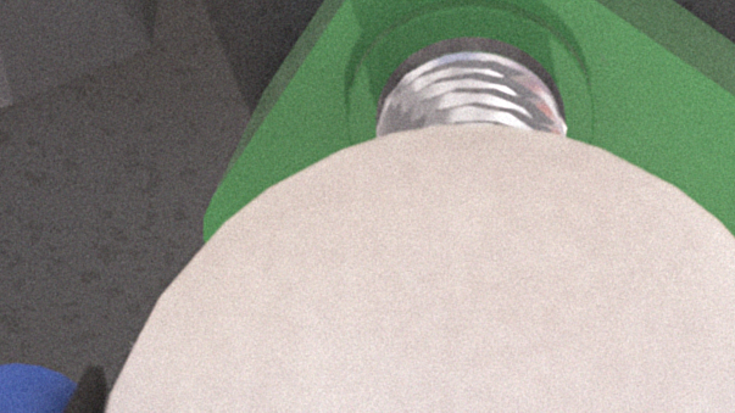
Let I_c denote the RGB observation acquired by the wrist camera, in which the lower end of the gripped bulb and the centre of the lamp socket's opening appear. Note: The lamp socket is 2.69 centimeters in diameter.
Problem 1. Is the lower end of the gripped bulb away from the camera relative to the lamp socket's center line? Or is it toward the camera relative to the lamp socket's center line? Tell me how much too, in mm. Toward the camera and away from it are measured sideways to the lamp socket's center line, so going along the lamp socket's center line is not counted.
0 mm
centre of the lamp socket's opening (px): [470, 124]
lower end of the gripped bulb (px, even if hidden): [471, 130]
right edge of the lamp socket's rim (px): [565, 125]
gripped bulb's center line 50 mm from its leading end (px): [472, 396]
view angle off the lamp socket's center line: 28°
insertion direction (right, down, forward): [0.00, -0.44, 0.90]
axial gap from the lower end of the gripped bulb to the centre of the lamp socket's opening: 2 mm
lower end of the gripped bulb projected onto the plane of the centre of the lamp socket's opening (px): [471, 123]
